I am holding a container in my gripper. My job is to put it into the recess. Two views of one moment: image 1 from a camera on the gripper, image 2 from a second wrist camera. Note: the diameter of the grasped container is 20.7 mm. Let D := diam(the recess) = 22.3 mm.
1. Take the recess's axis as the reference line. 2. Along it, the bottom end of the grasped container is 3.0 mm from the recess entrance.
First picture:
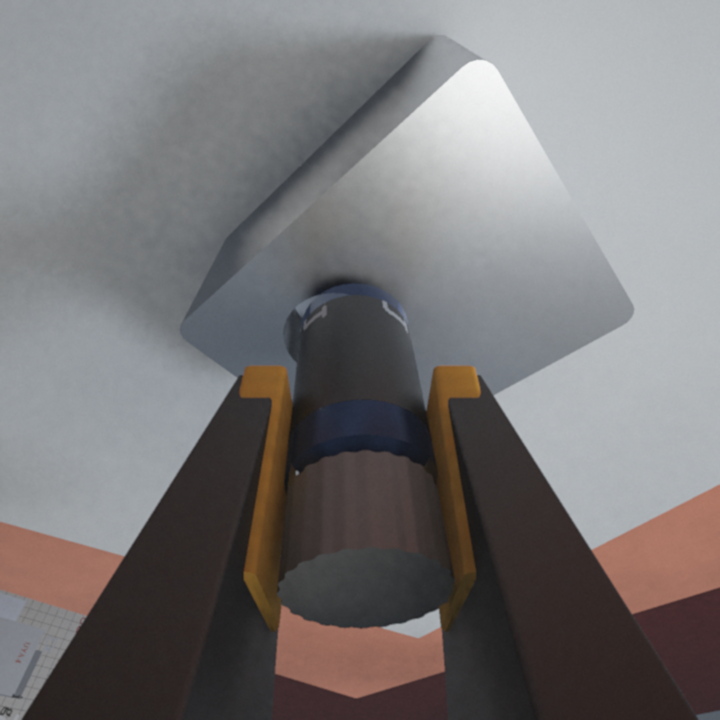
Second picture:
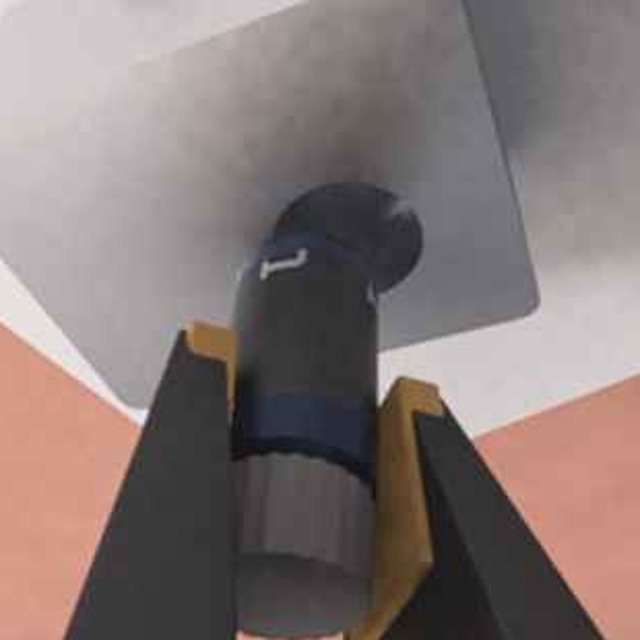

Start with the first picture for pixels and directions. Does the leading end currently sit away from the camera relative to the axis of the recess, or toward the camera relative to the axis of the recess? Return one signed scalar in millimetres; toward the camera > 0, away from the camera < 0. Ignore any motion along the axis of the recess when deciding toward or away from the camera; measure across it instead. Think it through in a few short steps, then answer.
The first picture: leading end at [354, 324], recess at [336, 338]
The second picture: leading end at [308, 278], recess at [347, 244]
Let g be the gap along the axis, d the offset away from the first picture's camera, and s the offset to the right in the first picture
s ≈ 3.6 mm
In the first picture it looks -3.1 mm out along the axis: 0.6 g + 0.8 d - 0.02 s = -3.1
In the second picture it looks 4.9 mm out along the axis: 0.64 g - 0.7 d - 0.33 s = 4.9
Solving: g = 3.0 mm, d = -6.0 mm
Answer: 6.0
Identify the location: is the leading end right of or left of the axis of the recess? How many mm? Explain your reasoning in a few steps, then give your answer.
Leading end at [354, 324], recess at [336, 338]
Gap along the axis ≈ 3.0 mm
Pushed straight in, it lands at [354, 315]
Its miss has a component of 17.3 px right
Scale that way ≈ 4.83 px/mm
Offset = 17.3 / 4.83 = 3.6 mm
Answer: Right, 3.6 mm
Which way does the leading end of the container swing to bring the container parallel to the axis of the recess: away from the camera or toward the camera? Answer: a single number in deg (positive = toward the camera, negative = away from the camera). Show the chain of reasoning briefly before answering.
Leading end at [354, 324]
50 mm back along its center line: [365, 576]
If it were straight, that would be at [350, 576]
The difference has a component of 0.5 px toward the camera
At about 4.17 px/mm, that's 0.5 / 4.17 = 0.1 mm
Its rear end leans asin(0.1 / 50) = 0° that way
Answer: 0
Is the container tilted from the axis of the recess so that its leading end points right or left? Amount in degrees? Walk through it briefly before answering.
Leading end at [354, 324]
50 mm back along its center line: [365, 576]
If it were straight, that would be at [350, 576]
The difference has a component of 15.4 px right
At about 8.76 px/mm, that's 15.4 / 8.76 = 1.8 mm
Its rear end leans asin(1.8 / 50) = 2° that way, so its leading end points left
Answer: Left, 2°
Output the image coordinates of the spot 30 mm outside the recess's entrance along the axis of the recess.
[328, 450]
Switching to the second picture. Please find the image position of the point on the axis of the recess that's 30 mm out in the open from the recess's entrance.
[348, 401]
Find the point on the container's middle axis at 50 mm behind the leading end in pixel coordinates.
[281, 584]
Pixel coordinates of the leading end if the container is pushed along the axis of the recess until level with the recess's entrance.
[309, 265]
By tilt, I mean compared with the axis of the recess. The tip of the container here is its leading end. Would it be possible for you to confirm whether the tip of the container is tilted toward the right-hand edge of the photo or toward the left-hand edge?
It is tilted toward the right-hand edge.
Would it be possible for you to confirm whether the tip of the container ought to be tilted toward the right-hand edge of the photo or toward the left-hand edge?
It ought to be tilted toward the left-hand edge.
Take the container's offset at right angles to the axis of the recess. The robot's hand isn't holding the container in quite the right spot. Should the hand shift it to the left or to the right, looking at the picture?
It should shift it to the right.
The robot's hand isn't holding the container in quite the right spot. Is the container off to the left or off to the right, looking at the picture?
It's off to the left.
